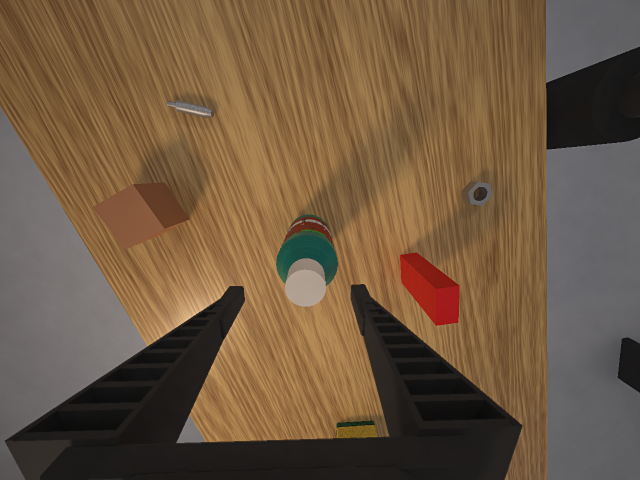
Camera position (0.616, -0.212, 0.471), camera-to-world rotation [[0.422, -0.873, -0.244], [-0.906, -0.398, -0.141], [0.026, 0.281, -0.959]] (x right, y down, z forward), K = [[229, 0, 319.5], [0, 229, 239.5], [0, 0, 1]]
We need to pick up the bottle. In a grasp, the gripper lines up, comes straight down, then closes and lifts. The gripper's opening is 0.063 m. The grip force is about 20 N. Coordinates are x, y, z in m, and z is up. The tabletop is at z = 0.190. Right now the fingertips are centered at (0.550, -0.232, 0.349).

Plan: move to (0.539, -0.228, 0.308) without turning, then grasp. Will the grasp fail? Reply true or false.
false

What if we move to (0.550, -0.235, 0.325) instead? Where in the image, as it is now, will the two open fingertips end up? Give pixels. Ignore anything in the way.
(258, 278) and (349, 276)

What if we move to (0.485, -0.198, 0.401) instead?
(77, 454) and (228, 449)

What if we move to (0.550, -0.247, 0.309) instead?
(278, 275) and (360, 274)

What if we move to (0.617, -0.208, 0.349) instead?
(244, 168) and (368, 168)
